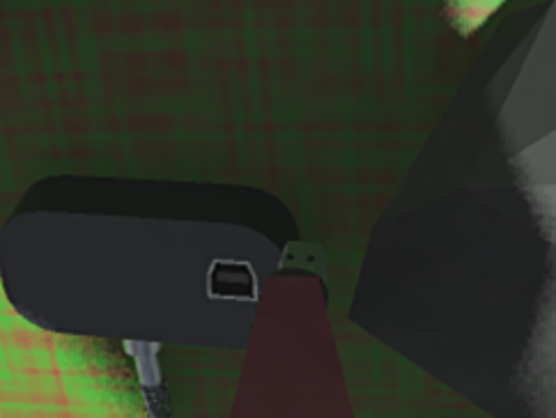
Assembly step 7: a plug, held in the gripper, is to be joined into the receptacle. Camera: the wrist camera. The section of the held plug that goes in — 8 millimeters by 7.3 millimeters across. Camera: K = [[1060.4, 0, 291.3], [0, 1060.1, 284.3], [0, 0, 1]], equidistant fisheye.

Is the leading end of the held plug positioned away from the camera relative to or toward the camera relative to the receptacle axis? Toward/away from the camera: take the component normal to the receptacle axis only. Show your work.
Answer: Tip at (304, 258), receptacle at (232, 279)
Gap along the axis ≈ 10.5 mm
Pushed straight in, it lands at (311, 227)
Its miss has a component of 71.2 px toward the camera
Scale that way ≈ 4.31 px/mm
Offset = 71.2 / 4.31 = 16.5 mm
Answer: Toward

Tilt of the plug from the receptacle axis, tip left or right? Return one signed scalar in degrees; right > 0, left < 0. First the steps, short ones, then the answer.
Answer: Tip at (304, 258)
10 mm back along its center line: (297, 289)
If it were straight, that would be at (297, 291)
The difference has a component of 0.6 px left
At about 5.88 px/mm, that's 0.6 / 5.88 = 0.1 mm
Its rear end leans asin(0.1 / 10) = 1° that way, so its tip points right
Answer: 1

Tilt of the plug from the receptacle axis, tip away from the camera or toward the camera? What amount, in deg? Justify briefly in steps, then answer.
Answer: If it were straight, the plug would be seen about 35° from end-on
It's seen about 32° from end-on
Its rear end leans 35 - 32 = 3° toward the camera, so its tip points away from the camera
Answer: Away, 3°

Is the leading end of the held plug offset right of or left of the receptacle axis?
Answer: Right

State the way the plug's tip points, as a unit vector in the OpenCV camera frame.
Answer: [0.13, -0.54, 0.83]

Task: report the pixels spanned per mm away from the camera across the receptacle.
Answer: 4.1

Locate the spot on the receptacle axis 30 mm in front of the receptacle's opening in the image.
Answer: (201, 379)

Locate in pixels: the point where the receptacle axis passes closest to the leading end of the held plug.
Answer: (222, 312)
